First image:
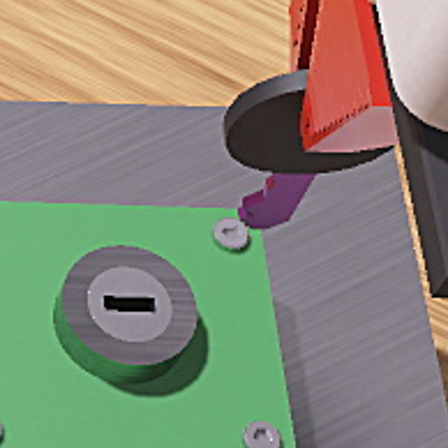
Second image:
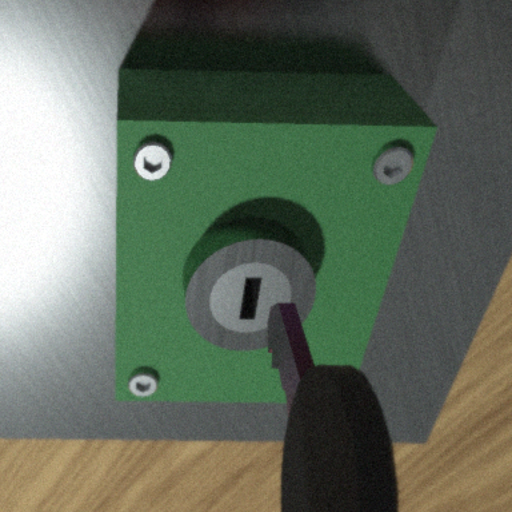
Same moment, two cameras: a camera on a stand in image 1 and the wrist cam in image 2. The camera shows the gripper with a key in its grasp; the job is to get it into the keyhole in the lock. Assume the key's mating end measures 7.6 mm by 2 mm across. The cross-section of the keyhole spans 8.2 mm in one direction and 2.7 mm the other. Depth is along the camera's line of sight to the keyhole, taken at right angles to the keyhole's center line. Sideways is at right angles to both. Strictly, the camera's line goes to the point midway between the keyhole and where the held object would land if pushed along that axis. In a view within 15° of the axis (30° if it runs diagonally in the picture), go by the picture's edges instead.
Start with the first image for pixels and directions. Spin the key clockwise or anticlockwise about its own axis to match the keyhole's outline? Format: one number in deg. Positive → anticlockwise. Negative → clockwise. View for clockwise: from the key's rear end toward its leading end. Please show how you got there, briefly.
Across its leading end, its midline runs from (249, 223) to (264, 223)
Matched to the keyhole, that would run from (249, 223) to (264, 223)
So it's rolled about 0°
Answer: 0
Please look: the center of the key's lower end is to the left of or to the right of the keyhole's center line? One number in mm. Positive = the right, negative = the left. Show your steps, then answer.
Leading end at (257, 223), keyhole at (129, 304)
Gap along the axis ≈ 25.3 mm
Pushed straight in, it lands at (215, 296)
Its miss has a component of 72.0 px to the right
Scale that way ≈ 6.46 px/mm
Offset = 72.0 / 6.46 = 11.1 mm
Answer: 11.1
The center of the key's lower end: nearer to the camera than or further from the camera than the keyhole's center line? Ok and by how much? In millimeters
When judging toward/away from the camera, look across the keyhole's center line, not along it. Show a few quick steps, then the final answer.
The first image: leading end at (257, 223), keyhole at (129, 304)
The second image: leading end at (277, 314), keyhole at (250, 298)
Let g be the gap along the axis, d the offset away from the first image's camera, and s the offset to the right in the first image
s ≈ 11.2 mm
In the first image it looks 19.8 mm out along the axis: 0.49 g + 0.87 d - 0.03 s = 19.8
In the second image it looks 2.8 mm out along the axis: 0.56 g - 0.63 d - 0.54 s = 2.8
Solving: g = 25.6 mm, d = 8.7 mm
Answer: Further, 8.7 mm
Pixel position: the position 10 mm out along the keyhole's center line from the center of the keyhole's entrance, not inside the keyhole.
(143, 276)
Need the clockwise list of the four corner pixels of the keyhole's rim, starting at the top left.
(103, 295), (154, 297), (156, 312), (104, 310)
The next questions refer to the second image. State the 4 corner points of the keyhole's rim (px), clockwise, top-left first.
(245, 277), (262, 277), (254, 319), (238, 319)
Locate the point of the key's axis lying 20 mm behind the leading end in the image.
(307, 424)
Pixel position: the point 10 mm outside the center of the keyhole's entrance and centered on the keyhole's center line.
(258, 334)
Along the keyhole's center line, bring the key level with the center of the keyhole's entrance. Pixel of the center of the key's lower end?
(250, 219)
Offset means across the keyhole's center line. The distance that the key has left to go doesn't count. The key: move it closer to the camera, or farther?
Farther
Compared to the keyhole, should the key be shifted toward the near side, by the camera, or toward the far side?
Toward the far side, 13.9 mm.
